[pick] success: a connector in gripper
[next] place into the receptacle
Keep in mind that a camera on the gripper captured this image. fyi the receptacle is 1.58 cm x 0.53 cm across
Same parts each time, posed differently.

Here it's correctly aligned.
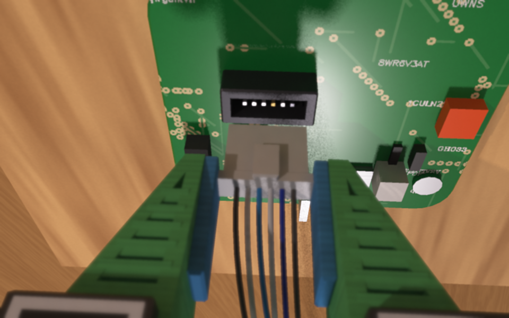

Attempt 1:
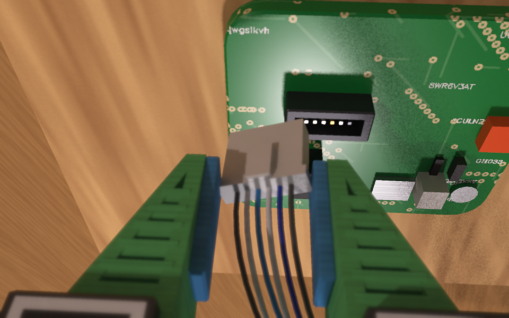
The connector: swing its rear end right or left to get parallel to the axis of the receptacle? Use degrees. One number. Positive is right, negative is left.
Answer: 2
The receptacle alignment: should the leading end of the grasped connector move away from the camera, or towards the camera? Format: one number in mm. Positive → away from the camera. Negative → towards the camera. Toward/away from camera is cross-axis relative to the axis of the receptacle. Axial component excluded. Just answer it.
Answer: 11
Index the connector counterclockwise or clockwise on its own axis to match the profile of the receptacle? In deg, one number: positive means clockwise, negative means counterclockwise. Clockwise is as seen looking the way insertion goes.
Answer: 20
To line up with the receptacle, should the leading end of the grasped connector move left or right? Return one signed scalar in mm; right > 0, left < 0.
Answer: 13
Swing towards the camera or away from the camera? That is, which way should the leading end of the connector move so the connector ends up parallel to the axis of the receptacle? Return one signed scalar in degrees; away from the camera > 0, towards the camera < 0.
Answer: 0
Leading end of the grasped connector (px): [268, 132]
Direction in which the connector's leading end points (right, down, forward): [0.08, -0.74, 0.67]
